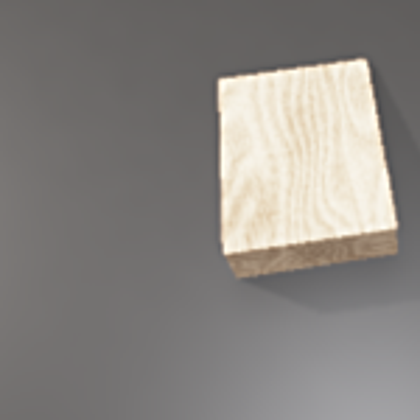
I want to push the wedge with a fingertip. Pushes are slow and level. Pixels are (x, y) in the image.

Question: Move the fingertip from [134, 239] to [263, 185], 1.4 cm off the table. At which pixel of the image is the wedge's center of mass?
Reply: [305, 179]

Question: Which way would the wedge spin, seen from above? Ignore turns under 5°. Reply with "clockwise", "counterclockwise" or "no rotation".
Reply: no rotation
